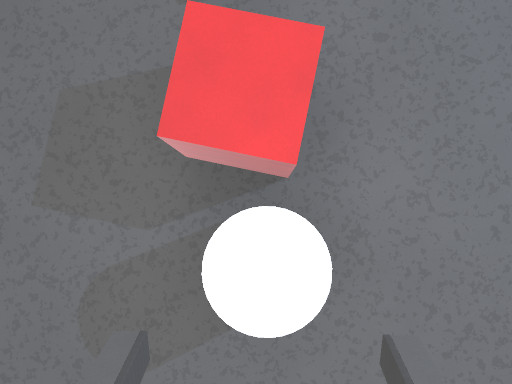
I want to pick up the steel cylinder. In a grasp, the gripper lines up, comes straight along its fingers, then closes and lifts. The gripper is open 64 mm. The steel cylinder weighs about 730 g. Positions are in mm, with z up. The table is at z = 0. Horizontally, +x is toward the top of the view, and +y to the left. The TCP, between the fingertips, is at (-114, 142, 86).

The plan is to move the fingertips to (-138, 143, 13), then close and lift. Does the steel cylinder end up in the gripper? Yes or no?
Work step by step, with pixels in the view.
Open fingertips: (194, 342) and (331, 344)
Their height above the table: 13 mm
Way in: clear.
Between the pads: nothing. They close 11 mm to the side of it.
Answer: No
